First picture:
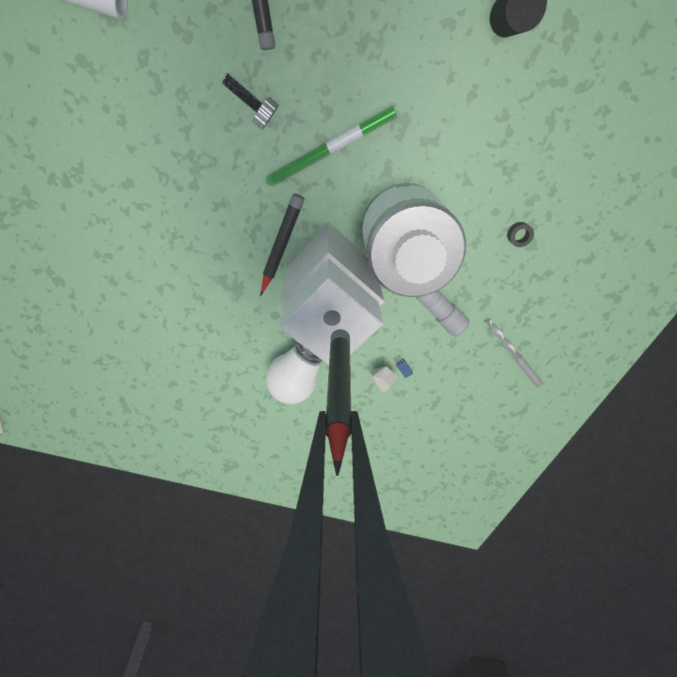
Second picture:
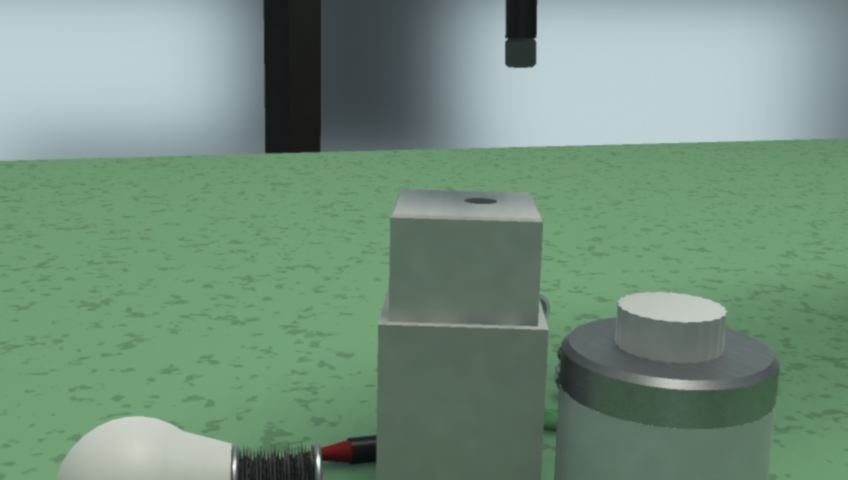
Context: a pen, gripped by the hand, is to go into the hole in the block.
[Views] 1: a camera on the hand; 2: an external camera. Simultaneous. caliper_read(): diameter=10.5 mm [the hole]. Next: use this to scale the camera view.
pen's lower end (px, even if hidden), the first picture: [340, 336]
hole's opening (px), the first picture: [332, 318]
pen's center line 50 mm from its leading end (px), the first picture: [338, 400]
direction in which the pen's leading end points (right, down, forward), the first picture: [0.01, -0.51, 0.86]
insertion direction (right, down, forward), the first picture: [-0.02, -0.50, 0.86]
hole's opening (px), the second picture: [480, 201]
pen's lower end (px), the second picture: [520, 67]
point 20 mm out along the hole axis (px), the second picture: [482, 137]
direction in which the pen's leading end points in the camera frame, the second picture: [0.00, 0.98, 0.20]
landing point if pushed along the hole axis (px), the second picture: [514, 199]
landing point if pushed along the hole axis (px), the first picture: [338, 301]
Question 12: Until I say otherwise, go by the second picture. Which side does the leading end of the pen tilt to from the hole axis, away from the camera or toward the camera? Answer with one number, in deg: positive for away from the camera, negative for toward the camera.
-1
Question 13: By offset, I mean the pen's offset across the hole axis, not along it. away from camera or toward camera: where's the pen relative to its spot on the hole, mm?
away from camera, 5.1 mm
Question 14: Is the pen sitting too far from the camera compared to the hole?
Yes
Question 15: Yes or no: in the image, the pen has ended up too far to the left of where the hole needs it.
No
